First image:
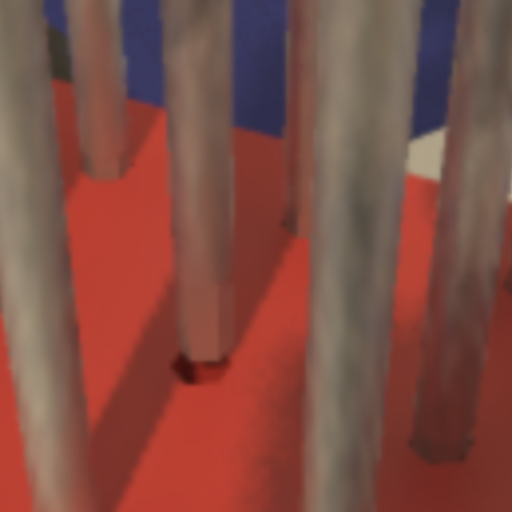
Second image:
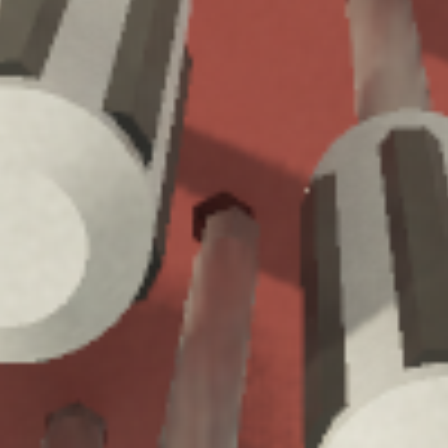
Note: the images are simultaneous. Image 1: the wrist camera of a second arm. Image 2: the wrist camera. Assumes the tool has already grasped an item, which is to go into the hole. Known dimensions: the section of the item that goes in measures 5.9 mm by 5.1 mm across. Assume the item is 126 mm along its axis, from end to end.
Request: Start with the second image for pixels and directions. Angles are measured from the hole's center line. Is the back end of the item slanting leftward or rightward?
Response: It slants leftward.

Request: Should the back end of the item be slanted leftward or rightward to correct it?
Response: It should be slanted rightward.

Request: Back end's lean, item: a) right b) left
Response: b

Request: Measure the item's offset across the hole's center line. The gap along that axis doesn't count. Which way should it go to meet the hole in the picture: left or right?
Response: Left

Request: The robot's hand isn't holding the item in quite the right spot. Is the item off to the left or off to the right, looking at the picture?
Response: It's off to the right.
